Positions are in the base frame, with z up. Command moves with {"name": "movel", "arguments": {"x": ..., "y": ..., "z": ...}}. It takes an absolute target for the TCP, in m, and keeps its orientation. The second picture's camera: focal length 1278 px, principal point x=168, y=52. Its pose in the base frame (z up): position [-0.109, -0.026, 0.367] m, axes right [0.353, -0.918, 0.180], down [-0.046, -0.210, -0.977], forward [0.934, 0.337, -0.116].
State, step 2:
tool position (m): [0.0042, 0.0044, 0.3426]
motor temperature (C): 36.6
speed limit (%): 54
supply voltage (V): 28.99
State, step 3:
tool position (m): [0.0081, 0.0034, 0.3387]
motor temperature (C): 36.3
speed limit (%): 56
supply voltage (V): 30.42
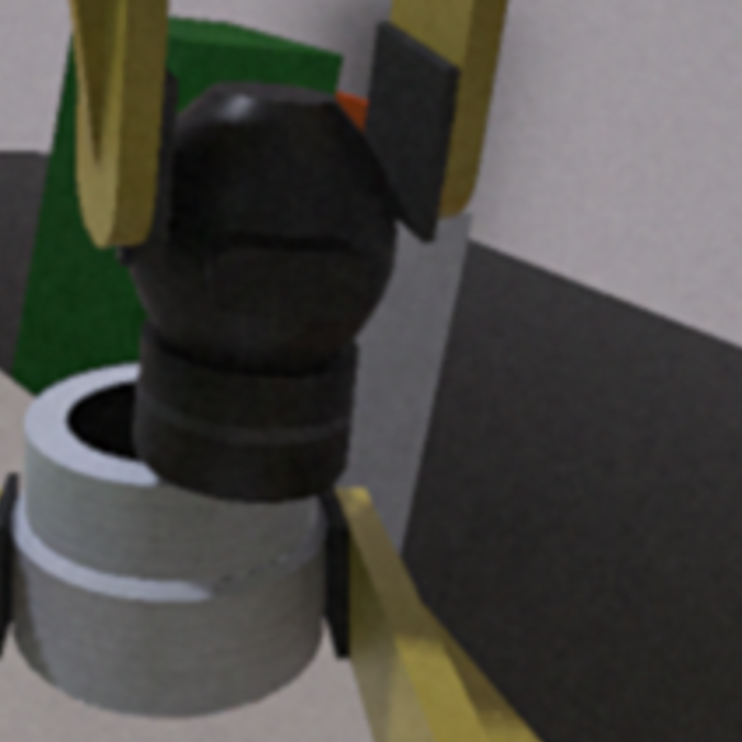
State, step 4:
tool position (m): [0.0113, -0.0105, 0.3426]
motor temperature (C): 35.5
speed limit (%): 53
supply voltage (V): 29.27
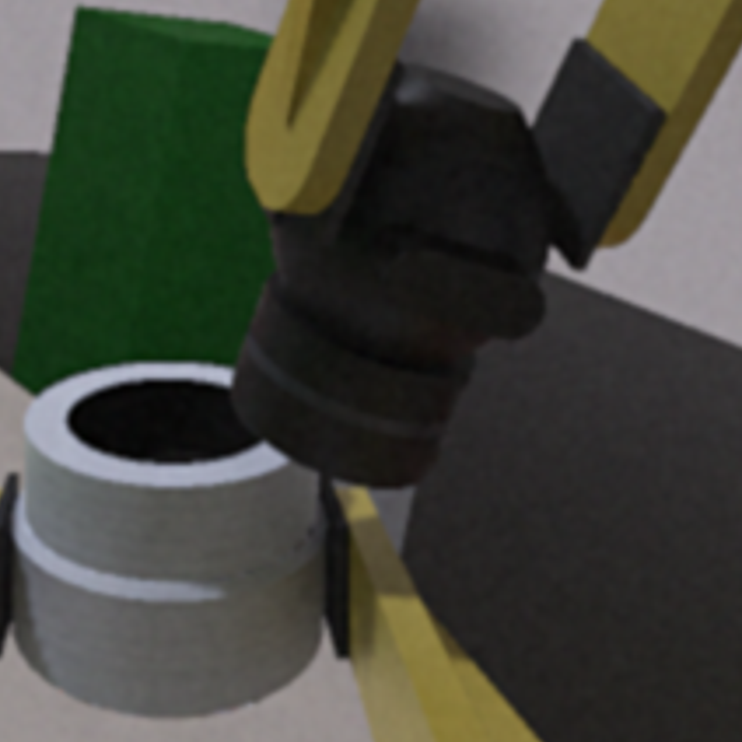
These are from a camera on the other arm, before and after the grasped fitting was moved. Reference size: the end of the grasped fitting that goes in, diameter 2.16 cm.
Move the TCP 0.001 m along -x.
{"name": "movel", "arguments": {"x": 0.0103, "y": -0.0105, "z": 0.3426}}
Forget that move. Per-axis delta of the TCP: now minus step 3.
[0.0032, -0.0139, 0.0039]
